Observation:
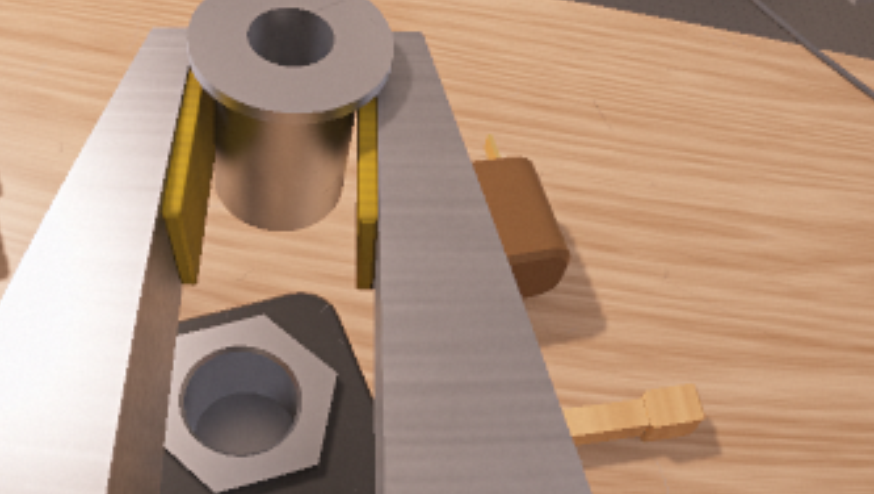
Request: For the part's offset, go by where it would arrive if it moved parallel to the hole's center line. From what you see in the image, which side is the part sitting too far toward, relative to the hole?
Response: The right
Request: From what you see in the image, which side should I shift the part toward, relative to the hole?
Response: The left
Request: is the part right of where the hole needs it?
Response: yes
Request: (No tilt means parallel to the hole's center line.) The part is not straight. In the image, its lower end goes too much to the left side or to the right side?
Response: left
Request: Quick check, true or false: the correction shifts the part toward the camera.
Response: True
